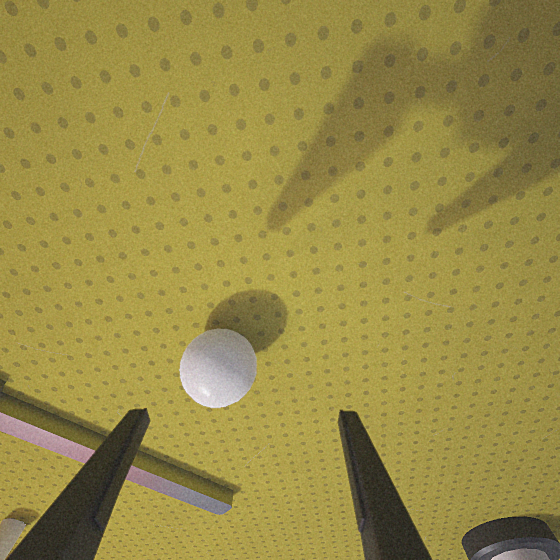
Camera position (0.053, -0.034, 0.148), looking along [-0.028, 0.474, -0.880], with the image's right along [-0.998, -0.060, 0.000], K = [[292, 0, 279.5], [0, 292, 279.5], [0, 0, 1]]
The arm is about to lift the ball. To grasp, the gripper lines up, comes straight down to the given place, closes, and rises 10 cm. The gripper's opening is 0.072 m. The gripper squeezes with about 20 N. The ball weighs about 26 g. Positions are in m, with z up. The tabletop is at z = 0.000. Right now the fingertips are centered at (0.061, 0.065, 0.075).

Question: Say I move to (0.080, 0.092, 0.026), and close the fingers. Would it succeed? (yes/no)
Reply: yes
